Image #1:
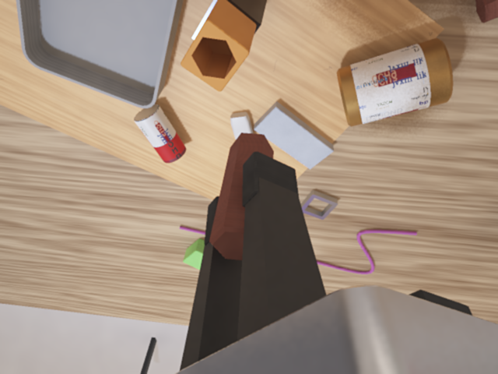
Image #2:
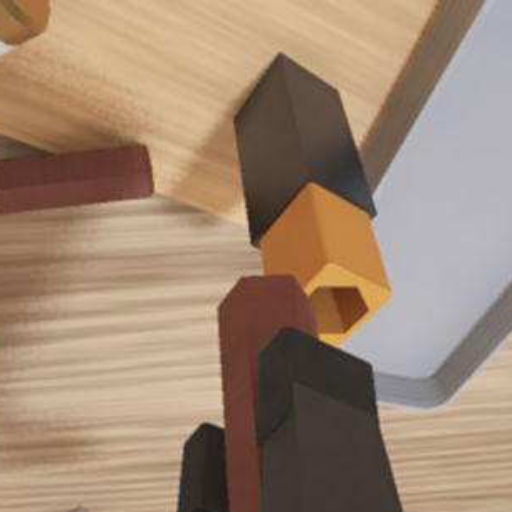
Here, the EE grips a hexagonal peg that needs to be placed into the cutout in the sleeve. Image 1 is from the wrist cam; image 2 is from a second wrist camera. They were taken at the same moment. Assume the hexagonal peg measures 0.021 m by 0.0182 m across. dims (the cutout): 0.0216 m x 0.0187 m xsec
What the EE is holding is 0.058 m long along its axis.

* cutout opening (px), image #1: (213, 58)
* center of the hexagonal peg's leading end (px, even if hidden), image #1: (252, 147)
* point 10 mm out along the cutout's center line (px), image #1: (209, 68)
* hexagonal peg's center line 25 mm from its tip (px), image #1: (247, 183)
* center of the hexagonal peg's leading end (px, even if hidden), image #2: (265, 301)
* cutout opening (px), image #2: (331, 311)
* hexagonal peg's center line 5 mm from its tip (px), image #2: (267, 318)
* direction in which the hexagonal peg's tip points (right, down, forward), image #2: [-0.09, -0.81, 0.58]
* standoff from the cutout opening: 25.7 mm
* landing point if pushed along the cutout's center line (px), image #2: (253, 225)
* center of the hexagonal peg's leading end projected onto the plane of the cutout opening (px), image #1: (257, 118)
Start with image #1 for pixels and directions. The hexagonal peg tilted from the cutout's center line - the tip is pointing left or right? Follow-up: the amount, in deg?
1° left
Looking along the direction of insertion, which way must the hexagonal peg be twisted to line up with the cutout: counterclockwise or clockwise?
clockwise
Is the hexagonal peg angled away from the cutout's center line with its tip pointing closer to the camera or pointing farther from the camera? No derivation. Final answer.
farther
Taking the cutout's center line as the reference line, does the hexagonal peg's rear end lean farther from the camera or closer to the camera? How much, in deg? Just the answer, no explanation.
2° closer
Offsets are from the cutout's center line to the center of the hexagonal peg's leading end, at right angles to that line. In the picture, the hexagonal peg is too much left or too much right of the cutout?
Too much right
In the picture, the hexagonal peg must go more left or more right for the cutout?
More left
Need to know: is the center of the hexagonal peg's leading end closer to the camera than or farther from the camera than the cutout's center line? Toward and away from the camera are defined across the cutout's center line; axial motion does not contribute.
farther
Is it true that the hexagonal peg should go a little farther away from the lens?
No
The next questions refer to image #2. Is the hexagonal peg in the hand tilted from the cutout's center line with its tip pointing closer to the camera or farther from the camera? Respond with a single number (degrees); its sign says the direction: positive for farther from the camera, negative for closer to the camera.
-1
